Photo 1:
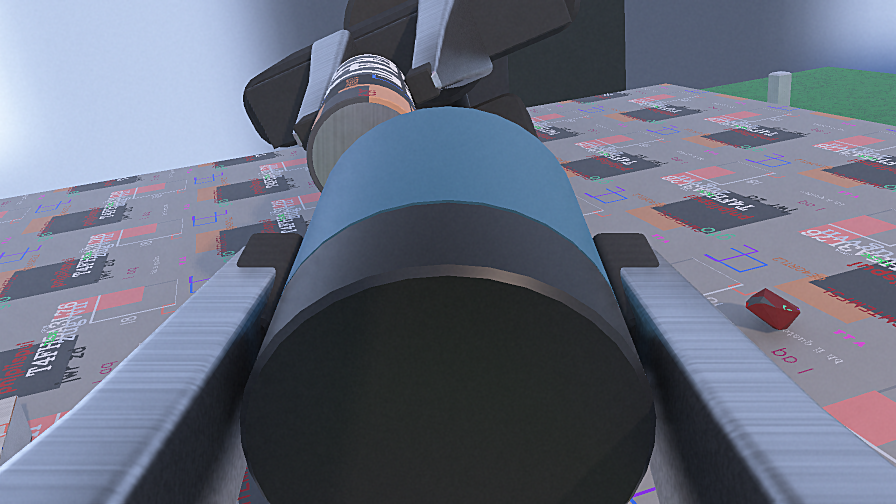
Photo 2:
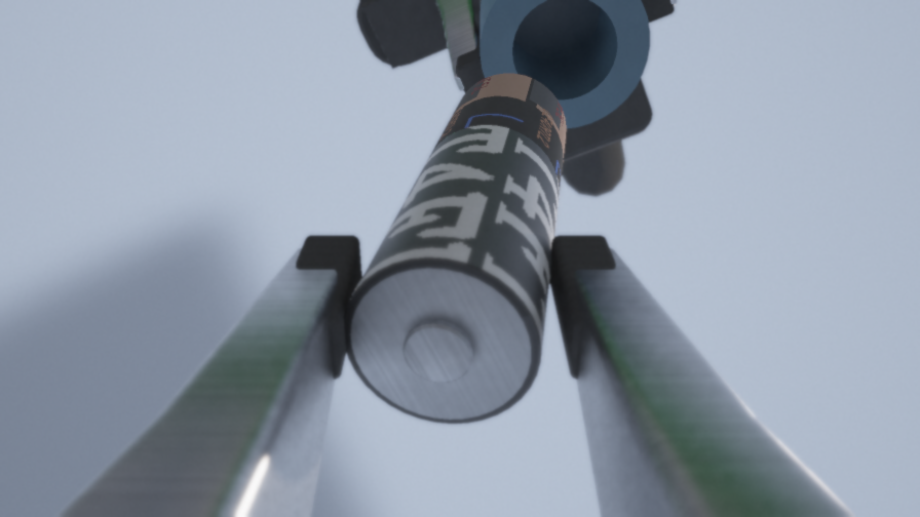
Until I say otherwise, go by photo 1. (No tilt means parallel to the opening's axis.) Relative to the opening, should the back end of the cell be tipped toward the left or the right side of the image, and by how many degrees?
Toward the right side, 4 degrees
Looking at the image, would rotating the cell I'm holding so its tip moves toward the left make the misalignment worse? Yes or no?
No
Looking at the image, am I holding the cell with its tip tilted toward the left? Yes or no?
No
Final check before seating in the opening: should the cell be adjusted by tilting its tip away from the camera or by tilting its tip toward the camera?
It should be adjusted by tilting its tip 8° away from the camera.
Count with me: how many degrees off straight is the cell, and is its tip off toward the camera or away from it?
8 degrees, toward the camera.
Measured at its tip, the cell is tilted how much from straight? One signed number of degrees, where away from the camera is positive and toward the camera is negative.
-8°
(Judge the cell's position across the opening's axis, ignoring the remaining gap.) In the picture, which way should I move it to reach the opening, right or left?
right
